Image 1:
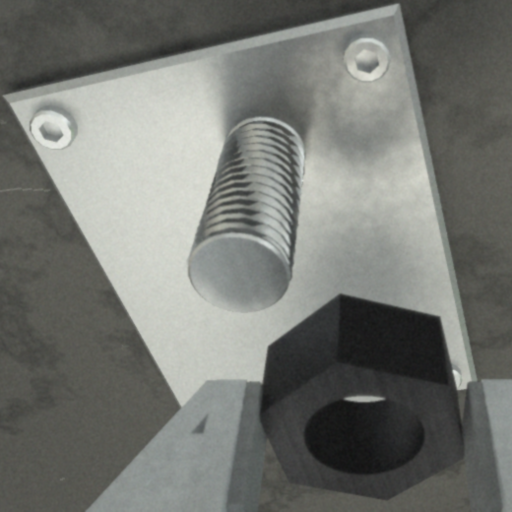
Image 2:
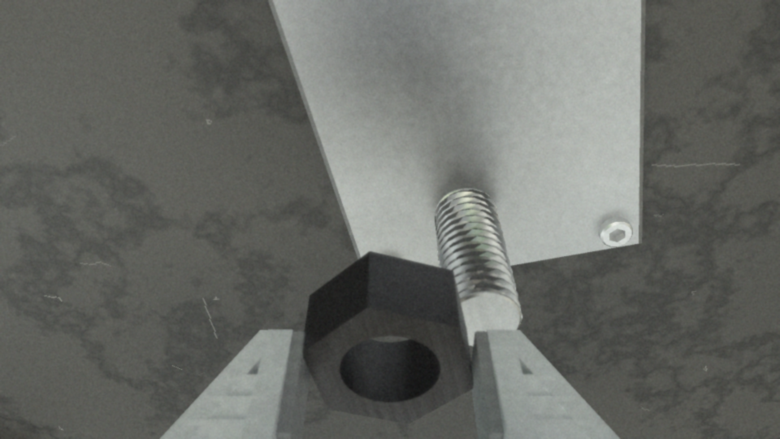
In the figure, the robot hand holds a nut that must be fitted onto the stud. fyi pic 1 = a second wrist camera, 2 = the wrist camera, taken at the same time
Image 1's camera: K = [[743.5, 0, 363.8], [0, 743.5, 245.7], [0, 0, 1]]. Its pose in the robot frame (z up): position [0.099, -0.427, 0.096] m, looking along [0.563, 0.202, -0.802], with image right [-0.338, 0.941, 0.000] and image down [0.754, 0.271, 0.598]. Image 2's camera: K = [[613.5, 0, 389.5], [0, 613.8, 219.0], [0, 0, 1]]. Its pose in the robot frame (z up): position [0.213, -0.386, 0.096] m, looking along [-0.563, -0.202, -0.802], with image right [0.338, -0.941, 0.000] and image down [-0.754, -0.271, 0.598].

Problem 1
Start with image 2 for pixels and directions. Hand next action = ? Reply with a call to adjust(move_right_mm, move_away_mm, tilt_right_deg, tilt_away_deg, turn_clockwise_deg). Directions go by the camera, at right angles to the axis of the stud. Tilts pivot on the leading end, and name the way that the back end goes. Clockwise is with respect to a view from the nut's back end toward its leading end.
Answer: adjust(13.1, 9.7, 0, 0, 0)
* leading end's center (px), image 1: [364, 364]
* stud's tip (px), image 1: [238, 276]
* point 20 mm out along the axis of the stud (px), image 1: [208, 414]
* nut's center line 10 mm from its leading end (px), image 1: [364, 435]
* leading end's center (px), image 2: [389, 311]
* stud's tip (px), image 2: [483, 322]
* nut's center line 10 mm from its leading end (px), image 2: [389, 369]
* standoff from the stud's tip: 6 mm
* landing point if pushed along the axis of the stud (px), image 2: [389, 282]
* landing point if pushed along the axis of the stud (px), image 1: [364, 329]
